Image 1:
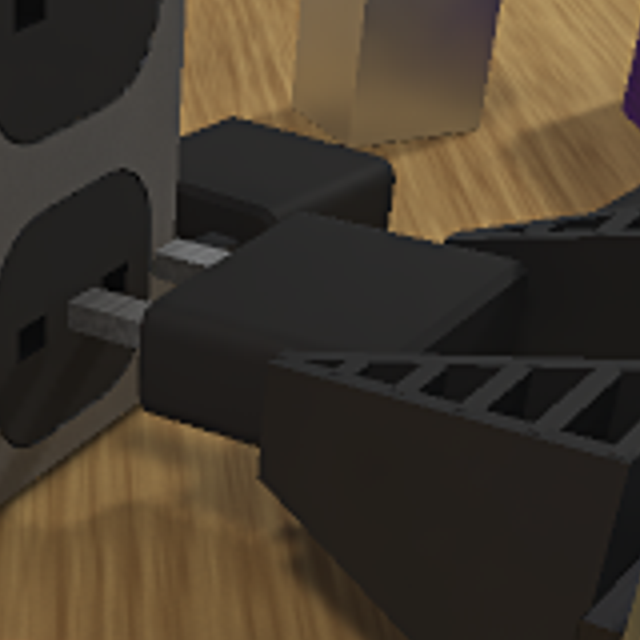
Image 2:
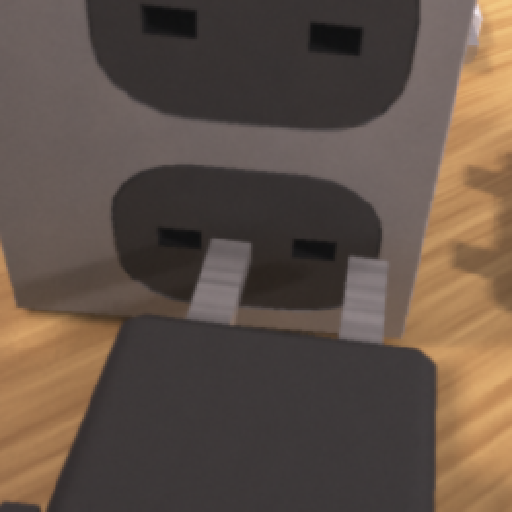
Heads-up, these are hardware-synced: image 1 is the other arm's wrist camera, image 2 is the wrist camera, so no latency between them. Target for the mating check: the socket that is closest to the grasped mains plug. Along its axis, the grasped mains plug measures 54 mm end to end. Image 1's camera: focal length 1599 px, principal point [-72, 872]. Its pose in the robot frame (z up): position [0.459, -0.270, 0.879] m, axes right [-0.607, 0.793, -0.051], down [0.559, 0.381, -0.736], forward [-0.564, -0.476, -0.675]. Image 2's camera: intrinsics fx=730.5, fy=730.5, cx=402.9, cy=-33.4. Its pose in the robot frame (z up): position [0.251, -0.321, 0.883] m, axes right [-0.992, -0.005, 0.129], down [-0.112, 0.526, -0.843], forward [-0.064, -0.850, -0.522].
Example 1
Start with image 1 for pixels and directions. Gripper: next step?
Tilt the grasped mains plug's back end 2.4° farther from the camera, pivoting on its tip. Shift the grasped mains plug 6 mm down in the image and 7 mm closer to the camera. Then guide it straight in.
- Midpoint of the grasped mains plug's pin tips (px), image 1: [121, 281]
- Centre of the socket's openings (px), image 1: [74, 310]
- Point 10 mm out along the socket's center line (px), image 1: [131, 325]
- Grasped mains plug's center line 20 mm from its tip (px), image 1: [235, 312]
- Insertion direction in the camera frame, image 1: [-0.79, -0.38, 0.48]
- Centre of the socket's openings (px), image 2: [247, 244]
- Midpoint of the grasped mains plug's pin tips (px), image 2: [300, 255]
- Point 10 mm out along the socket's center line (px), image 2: [234, 299]
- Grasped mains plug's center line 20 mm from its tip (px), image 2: [275, 379]
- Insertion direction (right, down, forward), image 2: [0.00, -0.53, 0.85]
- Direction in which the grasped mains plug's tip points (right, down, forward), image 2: [0.05, -0.52, 0.85]
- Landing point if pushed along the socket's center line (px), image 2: [302, 242]
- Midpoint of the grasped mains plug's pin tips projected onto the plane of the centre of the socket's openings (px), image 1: [107, 278]
